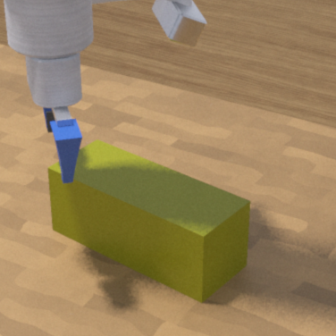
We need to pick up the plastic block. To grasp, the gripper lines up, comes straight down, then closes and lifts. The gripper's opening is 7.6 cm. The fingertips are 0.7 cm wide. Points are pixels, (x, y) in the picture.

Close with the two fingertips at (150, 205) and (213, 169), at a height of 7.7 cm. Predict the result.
The fingers miss it, and close on air.
